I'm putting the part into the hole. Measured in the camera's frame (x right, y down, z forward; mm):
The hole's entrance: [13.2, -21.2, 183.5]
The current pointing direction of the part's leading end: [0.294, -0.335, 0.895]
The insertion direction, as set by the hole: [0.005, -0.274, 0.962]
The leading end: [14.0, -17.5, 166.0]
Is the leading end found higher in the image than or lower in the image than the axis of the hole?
Higher

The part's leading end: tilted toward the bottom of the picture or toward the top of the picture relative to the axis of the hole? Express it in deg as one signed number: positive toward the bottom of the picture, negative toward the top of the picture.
-4

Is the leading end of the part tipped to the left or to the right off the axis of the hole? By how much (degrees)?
Right, 17°

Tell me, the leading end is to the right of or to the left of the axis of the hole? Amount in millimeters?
Right, 0.9 mm
